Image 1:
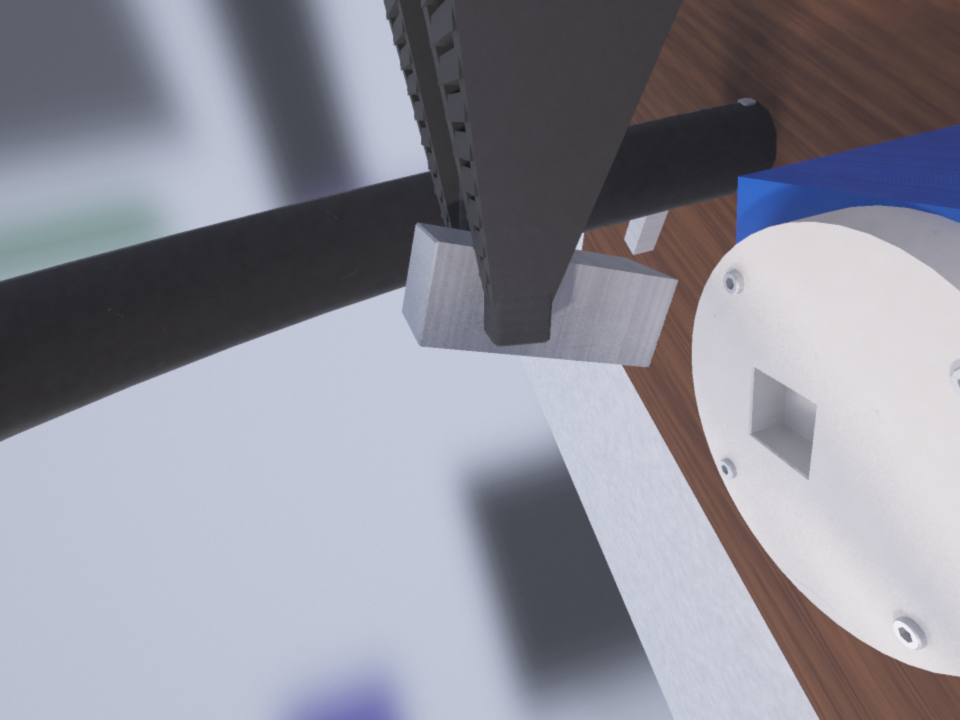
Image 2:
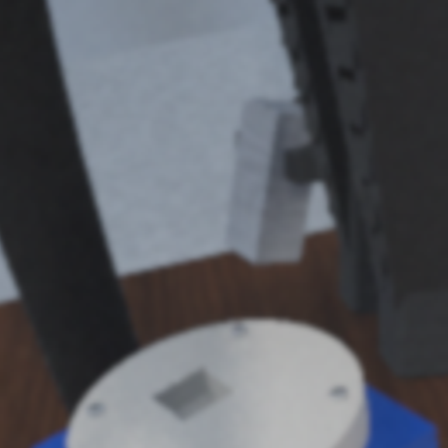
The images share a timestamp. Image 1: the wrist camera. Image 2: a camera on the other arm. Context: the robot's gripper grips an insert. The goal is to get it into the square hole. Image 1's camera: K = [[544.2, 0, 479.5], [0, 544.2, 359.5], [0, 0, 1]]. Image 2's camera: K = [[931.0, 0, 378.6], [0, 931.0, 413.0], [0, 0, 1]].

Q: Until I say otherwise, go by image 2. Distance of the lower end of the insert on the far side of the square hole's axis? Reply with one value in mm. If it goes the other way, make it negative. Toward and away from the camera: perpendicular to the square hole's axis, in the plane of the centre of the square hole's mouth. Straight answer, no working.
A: 17.8
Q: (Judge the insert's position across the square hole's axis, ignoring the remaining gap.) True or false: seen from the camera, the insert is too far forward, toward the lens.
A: False
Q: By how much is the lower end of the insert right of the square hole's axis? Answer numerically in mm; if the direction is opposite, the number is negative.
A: 35.6
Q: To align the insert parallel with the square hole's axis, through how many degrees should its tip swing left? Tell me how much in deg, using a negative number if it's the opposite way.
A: -22
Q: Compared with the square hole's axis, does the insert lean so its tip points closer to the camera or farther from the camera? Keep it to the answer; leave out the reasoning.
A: Closer
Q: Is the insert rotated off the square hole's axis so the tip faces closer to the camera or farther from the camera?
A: Closer
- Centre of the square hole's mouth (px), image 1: [779, 420]
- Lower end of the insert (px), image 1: [639, 310]
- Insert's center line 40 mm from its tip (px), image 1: [464, 287]
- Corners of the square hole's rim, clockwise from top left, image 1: [752, 367], [815, 405], [807, 478], [749, 433]
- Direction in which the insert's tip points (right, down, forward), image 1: [0.94, 0.08, 0.34]
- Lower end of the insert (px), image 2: [261, 253]
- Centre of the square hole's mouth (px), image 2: [193, 393]
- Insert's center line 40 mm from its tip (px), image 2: [280, 135]
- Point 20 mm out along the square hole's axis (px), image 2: [177, 345]
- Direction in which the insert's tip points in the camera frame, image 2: [-0.20, 0.88, 0.44]
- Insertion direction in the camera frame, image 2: [0.13, 0.77, 0.62]
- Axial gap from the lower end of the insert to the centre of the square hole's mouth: 36.3 mm
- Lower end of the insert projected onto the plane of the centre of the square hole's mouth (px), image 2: [282, 340]
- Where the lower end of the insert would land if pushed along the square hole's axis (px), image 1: [787, 271]
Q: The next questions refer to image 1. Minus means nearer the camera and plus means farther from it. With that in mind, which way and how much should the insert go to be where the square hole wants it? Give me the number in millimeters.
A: +21.4 mm
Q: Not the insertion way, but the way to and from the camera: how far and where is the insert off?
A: 21.4 mm too close to the camera
